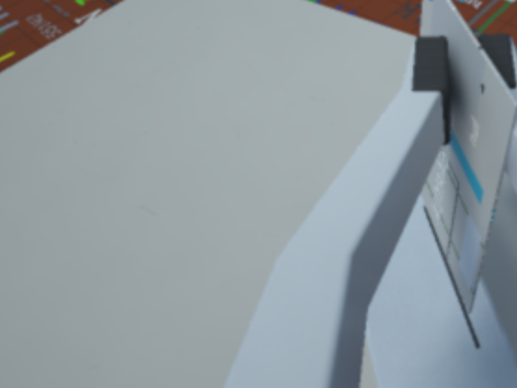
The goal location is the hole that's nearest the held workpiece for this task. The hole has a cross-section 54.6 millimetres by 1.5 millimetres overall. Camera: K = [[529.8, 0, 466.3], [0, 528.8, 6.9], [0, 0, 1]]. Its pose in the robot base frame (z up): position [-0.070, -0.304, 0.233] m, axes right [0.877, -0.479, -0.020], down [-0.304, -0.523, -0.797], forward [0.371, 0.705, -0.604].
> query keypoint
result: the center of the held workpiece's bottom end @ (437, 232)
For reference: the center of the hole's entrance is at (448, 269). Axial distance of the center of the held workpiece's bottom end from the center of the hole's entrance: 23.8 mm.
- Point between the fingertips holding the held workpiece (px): (463, 64)
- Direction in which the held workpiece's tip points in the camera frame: [-0.11, 0.81, 0.57]
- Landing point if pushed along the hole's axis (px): (441, 268)
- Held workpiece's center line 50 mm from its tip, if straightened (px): (427, 133)
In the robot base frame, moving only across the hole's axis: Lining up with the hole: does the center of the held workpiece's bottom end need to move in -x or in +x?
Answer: +x
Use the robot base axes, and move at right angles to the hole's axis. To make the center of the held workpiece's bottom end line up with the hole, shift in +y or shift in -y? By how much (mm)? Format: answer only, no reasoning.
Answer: -y, 1 mm
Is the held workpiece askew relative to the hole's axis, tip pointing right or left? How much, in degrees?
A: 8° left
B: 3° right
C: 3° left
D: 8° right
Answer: A
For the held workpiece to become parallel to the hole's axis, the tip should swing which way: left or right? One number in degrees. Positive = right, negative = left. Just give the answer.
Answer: +8
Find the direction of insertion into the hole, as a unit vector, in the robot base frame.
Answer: [0.00, 0.00, -1.00]
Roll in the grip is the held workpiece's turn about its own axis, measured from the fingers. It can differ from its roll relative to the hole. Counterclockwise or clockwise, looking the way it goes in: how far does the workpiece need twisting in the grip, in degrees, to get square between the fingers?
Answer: clockwise, 22 degrees
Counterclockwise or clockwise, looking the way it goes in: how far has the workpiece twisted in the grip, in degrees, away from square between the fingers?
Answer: counterclockwise, 22 degrees
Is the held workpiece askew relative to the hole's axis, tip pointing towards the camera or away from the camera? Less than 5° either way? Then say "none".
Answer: none
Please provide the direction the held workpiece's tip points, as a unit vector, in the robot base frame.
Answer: [-0.13, 0.03, -0.99]
